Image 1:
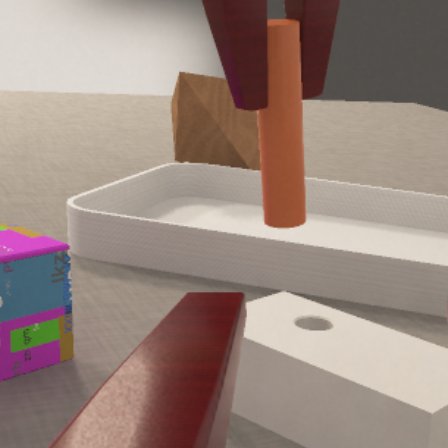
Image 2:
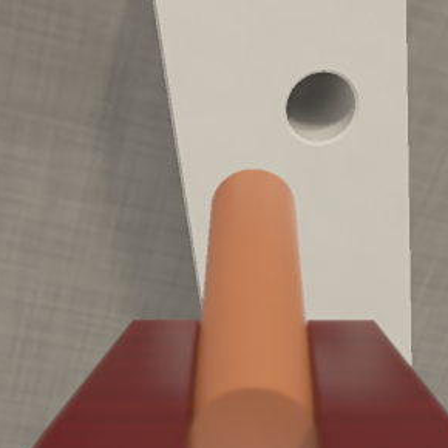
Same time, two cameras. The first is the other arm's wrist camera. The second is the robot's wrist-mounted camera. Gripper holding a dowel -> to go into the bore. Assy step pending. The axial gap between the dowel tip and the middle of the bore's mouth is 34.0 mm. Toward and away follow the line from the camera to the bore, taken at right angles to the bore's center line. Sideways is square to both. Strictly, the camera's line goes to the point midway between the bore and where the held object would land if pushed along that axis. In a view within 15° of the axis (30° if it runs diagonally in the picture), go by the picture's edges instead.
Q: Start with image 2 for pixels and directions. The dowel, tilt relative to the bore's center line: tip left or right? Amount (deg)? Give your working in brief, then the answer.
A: Tip at x=253, y=208
50 mm back along its center line: x=253, y=431
If it were straight, that would be at x=329, y=428
The difference has a component of 68.3 px left
At about 10.61 px/mm, that's 68.3 / 10.61 = 6.4 mm
Its back end leans asin(6.4 / 50) = 7° that way, so its tip points right
So: 7 degrees right
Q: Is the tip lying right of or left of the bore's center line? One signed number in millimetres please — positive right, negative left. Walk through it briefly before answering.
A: Tip at x=253, y=208, bore at x=321, y=108
Gap along the axis ≈ 34.0 mm
Pushed straight in, it lands at x=224, y=124
Its miss has a component of 94.8 px left
Scale that way ≈ 6.09 px/mm
Offset = 94.8 / 6.09 = 15.6 mm
So: -15.6
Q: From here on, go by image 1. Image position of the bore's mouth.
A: x=314, y=322
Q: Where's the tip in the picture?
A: x=285, y=220
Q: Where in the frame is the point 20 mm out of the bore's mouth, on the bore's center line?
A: x=319, y=259
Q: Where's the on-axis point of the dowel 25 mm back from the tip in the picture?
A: x=280, y=129
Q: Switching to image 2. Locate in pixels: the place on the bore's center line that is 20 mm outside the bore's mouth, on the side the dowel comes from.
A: x=348, y=152
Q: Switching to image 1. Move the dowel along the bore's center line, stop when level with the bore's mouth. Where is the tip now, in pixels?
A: x=278, y=336
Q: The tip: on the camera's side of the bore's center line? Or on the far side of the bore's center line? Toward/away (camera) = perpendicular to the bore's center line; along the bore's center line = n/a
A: camera's side
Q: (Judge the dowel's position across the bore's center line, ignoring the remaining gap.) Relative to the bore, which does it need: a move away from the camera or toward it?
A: away
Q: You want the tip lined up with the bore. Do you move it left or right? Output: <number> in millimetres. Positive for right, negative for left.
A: +10.4
